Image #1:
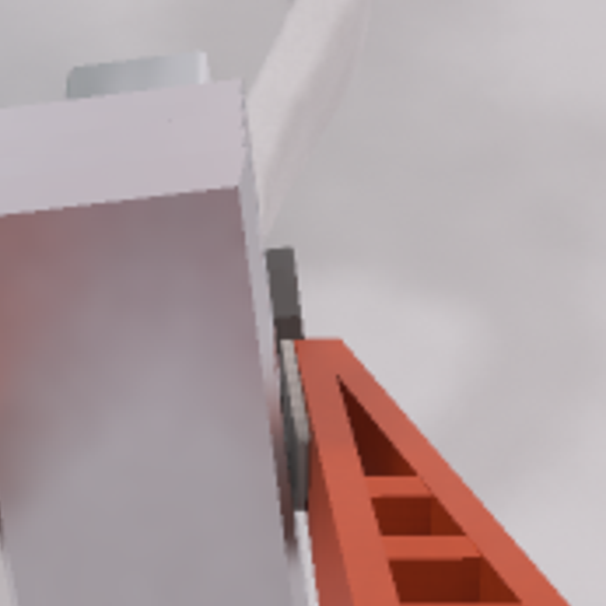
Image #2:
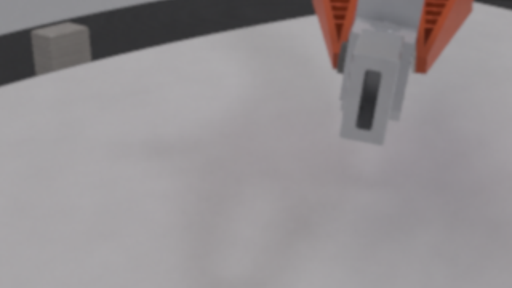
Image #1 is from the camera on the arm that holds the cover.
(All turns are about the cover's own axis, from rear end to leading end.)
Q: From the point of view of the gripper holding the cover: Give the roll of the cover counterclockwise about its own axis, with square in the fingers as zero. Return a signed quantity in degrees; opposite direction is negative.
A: 8

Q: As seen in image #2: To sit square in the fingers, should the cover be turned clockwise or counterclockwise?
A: Counterclockwise

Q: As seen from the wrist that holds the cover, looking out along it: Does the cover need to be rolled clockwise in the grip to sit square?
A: Yes
